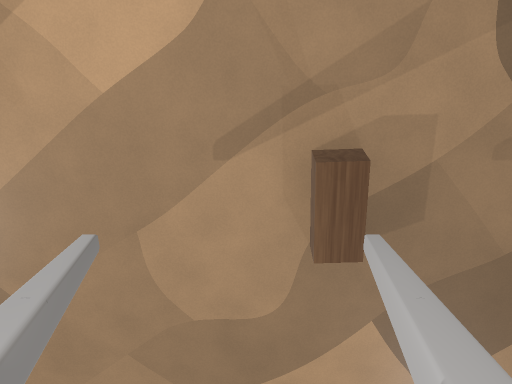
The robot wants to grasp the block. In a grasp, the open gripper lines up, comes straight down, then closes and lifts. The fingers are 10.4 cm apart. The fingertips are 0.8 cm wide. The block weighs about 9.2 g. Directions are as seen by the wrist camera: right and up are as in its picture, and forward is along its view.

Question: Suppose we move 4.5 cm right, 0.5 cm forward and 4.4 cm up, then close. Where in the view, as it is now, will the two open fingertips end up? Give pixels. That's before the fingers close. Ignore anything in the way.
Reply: (214, 130) and (472, 130)

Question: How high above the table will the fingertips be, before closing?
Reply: 0.5 cm

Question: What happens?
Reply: The fingers miss it, and close on air.

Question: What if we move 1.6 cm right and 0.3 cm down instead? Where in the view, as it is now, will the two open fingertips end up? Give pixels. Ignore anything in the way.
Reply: (139, 247) and (405, 248)
